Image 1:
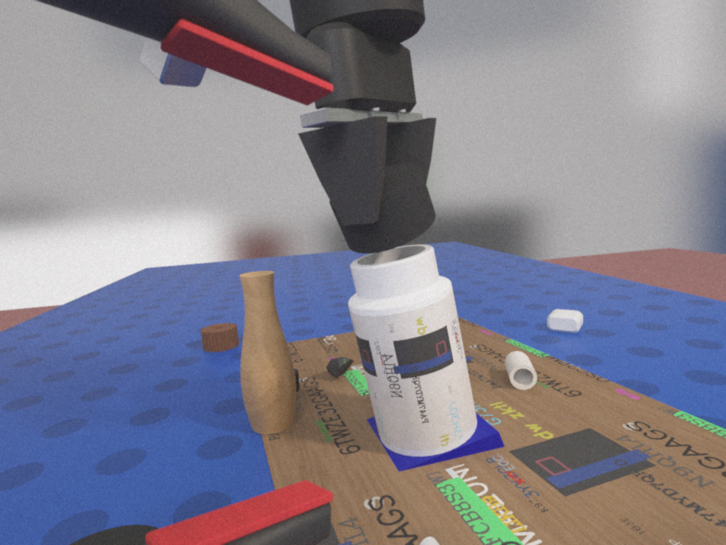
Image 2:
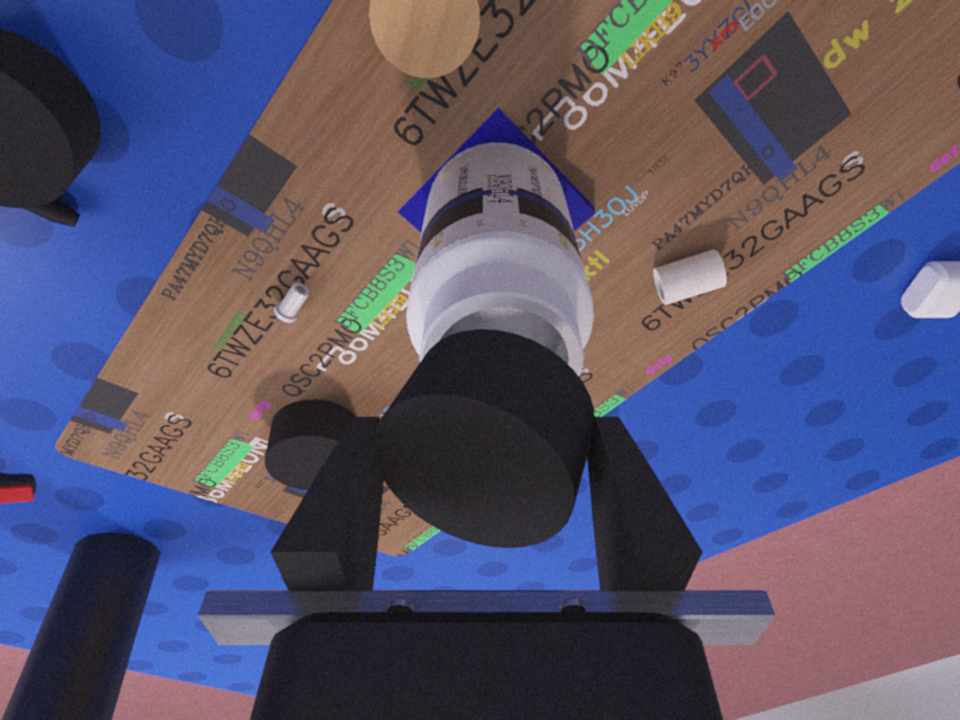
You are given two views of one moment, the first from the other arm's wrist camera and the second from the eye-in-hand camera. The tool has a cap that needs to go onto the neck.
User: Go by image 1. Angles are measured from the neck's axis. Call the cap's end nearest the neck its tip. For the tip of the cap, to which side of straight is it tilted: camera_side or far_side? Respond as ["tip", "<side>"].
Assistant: ["tip", "far_side"]

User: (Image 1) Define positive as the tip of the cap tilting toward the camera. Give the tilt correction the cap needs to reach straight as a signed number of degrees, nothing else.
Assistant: 16

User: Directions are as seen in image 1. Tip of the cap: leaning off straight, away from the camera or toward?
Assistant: Away

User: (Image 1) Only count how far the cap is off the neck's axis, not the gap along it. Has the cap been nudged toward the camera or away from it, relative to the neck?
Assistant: Toward it

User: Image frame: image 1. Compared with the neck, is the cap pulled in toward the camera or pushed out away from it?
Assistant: Pulled in

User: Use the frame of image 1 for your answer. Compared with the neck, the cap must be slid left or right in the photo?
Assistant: Left

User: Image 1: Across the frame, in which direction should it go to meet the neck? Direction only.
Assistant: left

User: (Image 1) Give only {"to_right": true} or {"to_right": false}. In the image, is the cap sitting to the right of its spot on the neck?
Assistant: {"to_right": true}

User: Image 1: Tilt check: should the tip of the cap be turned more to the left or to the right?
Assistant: left

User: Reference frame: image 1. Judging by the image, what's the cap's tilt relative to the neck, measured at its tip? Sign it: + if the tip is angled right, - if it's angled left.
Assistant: 8°

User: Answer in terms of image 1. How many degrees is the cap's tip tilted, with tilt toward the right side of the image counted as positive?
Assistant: 8°
